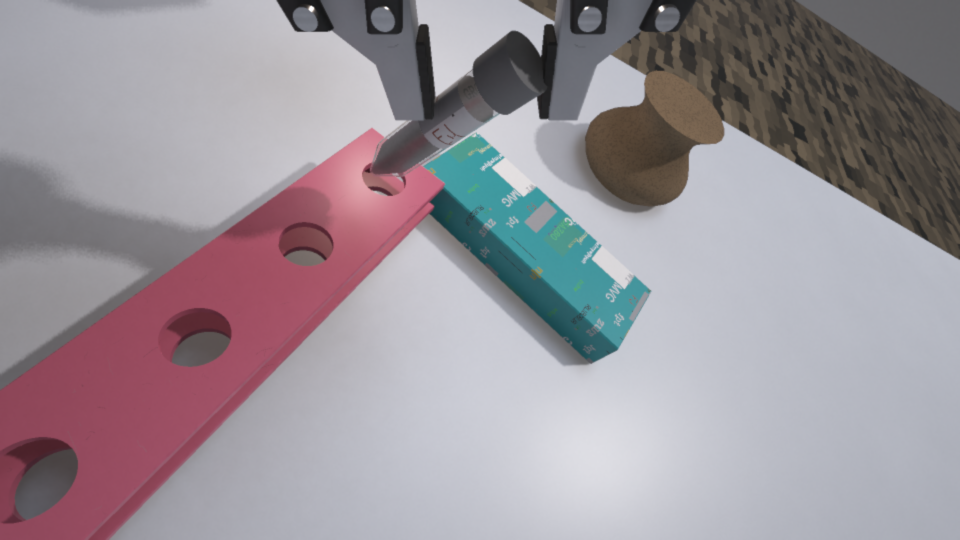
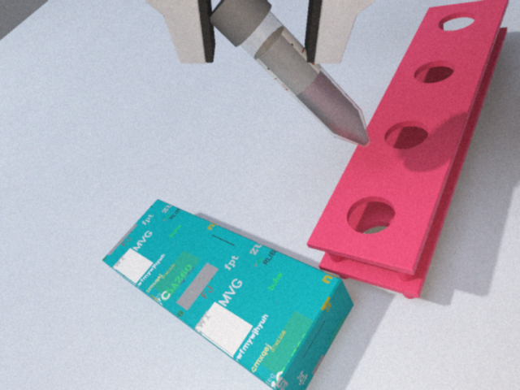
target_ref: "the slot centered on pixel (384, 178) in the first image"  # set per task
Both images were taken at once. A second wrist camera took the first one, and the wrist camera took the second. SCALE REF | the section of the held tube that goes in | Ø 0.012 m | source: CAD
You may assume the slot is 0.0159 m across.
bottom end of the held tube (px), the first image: x=374, y=171
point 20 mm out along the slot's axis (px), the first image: x=396, y=139
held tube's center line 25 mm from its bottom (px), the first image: x=423, y=136
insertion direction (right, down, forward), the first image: [-0.38, 0.47, 0.80]
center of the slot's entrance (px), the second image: x=370, y=214
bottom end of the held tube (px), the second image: x=366, y=143
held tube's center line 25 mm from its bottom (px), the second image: x=316, y=92
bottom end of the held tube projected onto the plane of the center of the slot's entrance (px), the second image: x=376, y=180
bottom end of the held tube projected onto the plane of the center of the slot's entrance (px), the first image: x=364, y=205

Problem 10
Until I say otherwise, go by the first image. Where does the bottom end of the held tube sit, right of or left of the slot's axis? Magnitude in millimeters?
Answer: 3.8 mm left

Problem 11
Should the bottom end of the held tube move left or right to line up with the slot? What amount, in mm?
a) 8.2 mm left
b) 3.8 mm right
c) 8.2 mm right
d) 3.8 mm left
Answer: b

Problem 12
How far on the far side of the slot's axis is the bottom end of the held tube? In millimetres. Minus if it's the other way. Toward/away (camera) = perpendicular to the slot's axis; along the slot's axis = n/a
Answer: -14.6

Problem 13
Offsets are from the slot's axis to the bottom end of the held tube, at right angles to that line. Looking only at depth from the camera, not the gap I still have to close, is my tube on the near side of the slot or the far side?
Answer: It's on the near side.

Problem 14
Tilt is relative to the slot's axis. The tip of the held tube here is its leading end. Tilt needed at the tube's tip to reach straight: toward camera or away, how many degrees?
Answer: Toward, 6°

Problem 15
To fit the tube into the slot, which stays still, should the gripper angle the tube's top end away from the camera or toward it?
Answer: Angle the top end 6 degrees away from the camera.

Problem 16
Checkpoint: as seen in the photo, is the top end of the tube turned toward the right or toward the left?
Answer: right
